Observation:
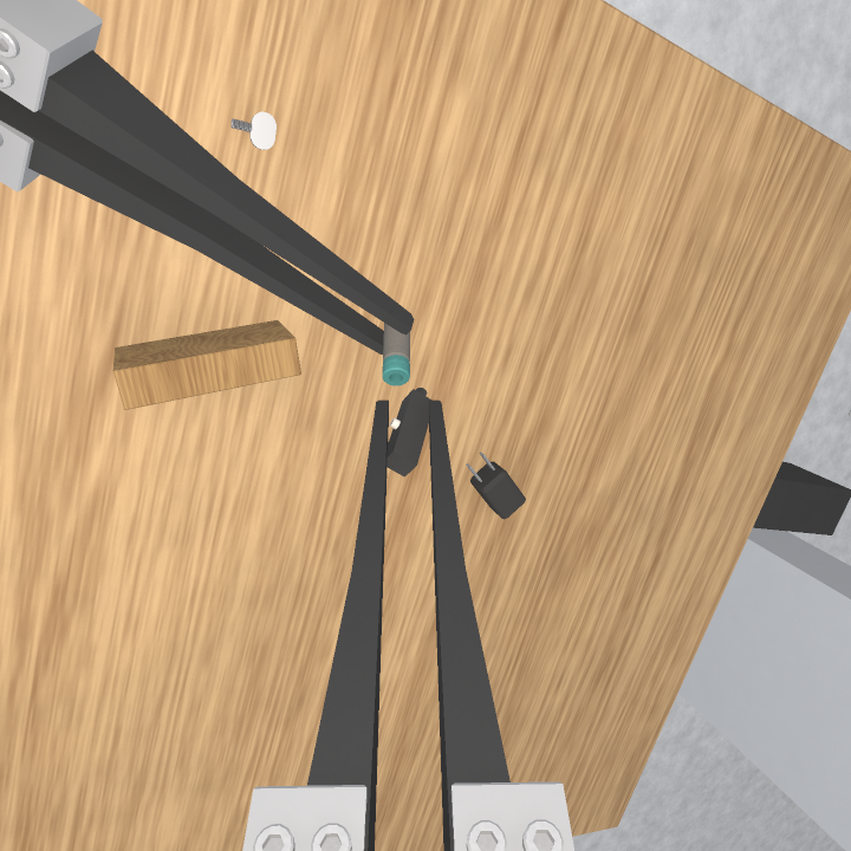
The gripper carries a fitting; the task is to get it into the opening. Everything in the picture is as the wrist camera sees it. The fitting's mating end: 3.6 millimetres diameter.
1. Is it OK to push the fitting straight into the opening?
No. Swing the fitting's tail end 12° right and 9° farther from the camera, pivoting on its tip. Move the fitting 7.6 mm left and 5.7 mm closer to the camera. Then push it straight in.
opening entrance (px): (396, 377)
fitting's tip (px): (421, 391)
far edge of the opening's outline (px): (396, 382)
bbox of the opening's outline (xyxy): [389, 373, 402, 382]
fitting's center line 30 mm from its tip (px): (399, 463)
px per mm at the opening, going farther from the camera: 2.2
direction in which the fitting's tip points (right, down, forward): [0.19, -0.68, 0.71]
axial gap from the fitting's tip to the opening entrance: 0.5 mm
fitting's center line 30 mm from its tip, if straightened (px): (422, 475)
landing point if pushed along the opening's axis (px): (421, 390)
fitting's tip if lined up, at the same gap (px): (396, 379)
